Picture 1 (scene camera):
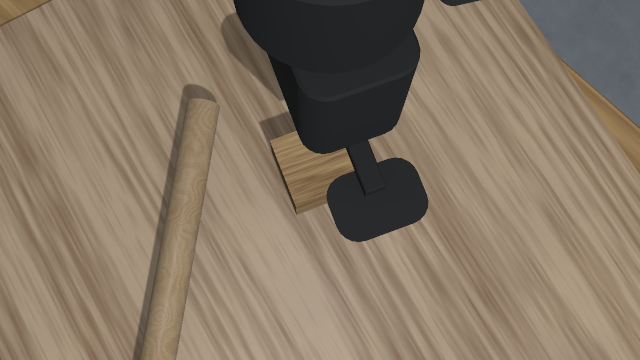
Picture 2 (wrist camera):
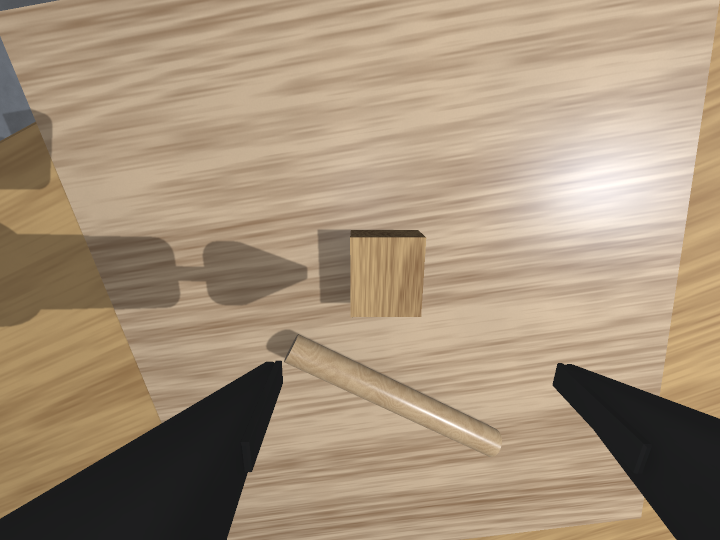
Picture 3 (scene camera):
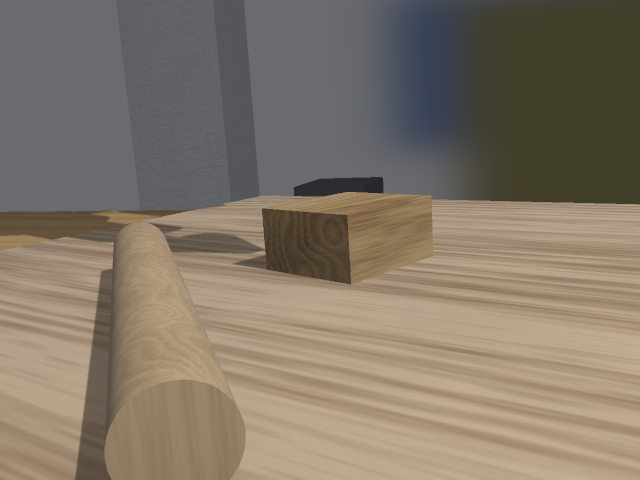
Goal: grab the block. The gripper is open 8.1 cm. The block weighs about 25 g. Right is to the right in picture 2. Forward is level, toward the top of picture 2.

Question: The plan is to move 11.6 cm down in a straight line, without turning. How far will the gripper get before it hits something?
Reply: About 10.5 cm
